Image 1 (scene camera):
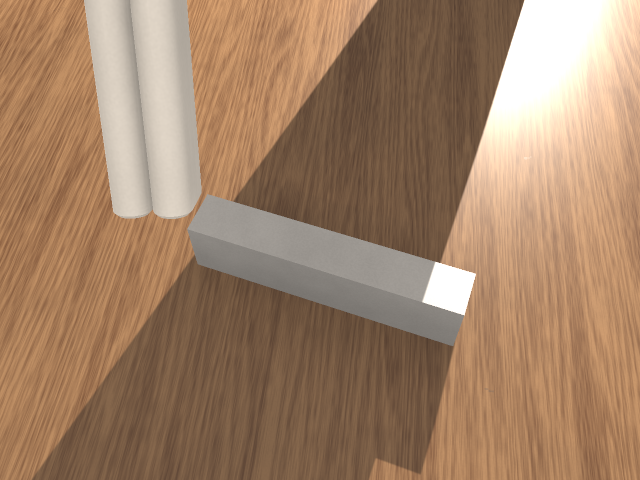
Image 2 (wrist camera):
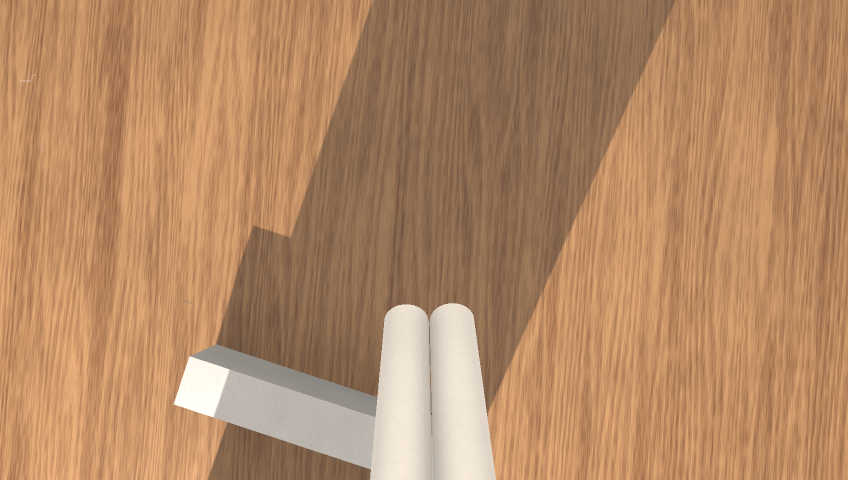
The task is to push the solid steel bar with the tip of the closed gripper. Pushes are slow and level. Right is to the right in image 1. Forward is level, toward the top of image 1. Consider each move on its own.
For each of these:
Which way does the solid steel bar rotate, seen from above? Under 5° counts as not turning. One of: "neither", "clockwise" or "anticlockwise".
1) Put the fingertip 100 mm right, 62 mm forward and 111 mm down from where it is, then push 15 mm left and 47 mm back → clockwise
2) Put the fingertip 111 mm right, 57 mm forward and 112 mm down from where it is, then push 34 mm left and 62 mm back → clockwise
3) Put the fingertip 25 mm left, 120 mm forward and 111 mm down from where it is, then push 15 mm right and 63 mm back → anticlockwise
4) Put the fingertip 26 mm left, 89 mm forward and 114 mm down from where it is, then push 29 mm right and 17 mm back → neither
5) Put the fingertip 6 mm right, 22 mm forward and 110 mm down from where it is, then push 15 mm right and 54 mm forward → clockwise
